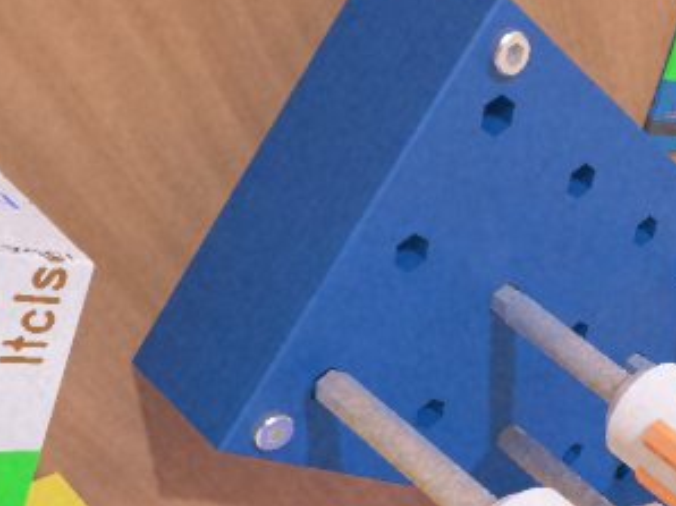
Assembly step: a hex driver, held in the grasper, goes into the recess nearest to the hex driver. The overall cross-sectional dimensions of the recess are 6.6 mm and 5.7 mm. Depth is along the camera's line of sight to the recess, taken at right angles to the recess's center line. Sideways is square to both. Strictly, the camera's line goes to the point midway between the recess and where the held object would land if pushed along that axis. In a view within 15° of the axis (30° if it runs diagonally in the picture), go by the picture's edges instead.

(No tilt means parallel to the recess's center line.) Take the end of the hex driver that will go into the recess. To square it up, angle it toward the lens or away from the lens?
Toward the lens
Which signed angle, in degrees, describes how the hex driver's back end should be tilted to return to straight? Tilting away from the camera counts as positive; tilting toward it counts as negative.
+2°
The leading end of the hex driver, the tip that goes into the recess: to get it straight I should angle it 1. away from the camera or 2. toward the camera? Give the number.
2
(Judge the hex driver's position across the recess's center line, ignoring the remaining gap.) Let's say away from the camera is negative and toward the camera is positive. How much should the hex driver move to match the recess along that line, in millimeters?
-3.6 mm
